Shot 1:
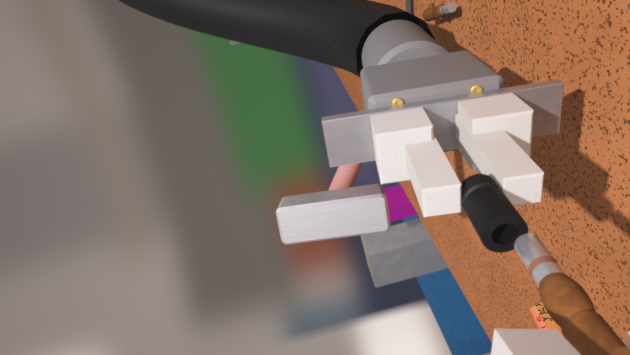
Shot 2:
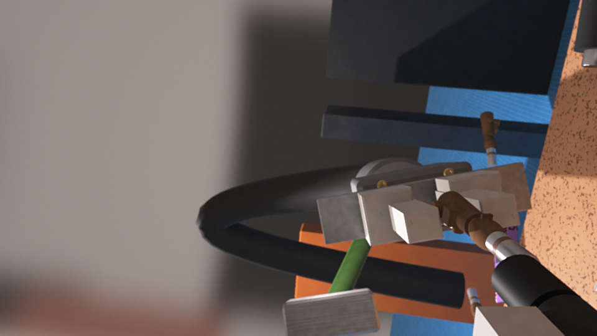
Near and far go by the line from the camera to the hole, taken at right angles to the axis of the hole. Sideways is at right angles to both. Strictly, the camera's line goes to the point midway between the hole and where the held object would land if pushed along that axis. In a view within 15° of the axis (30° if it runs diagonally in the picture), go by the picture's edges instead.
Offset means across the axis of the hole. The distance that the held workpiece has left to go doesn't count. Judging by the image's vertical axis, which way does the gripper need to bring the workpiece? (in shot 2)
Down
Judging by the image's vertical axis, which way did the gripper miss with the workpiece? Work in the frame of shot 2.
Up
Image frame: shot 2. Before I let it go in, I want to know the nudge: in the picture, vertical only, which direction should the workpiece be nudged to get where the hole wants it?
Down
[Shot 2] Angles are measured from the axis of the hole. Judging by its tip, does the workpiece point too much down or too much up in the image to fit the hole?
up
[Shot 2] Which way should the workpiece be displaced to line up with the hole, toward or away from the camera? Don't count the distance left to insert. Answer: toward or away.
toward
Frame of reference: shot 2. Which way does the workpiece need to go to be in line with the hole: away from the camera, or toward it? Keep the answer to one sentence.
It needs to go toward the camera.
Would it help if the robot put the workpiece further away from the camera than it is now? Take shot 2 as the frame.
No
